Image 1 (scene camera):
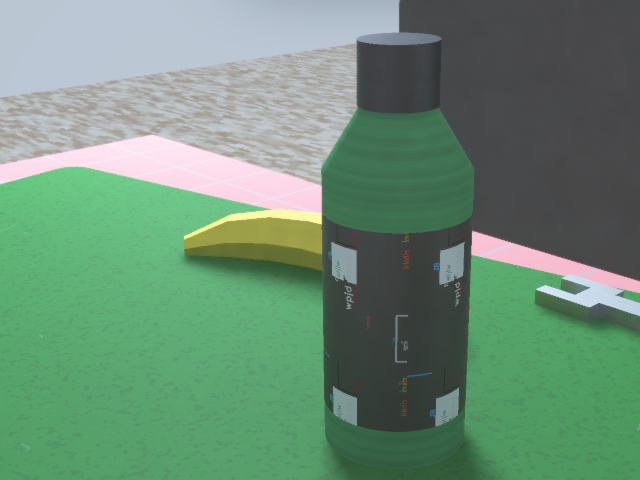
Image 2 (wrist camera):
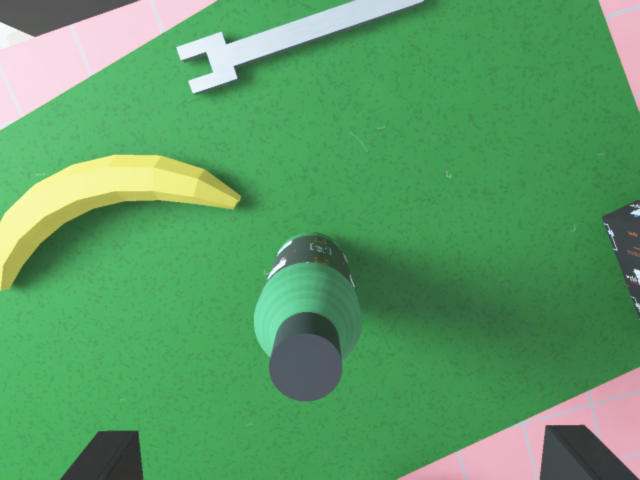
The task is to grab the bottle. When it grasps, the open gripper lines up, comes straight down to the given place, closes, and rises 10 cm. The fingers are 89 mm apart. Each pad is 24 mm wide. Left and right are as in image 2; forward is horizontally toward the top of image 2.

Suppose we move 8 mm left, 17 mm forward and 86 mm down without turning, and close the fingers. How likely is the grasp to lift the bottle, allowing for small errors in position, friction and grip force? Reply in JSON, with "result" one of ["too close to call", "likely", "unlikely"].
{"result": "unlikely"}

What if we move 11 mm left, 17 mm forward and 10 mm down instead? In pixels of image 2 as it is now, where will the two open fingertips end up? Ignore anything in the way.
[111, 384] and [480, 380]
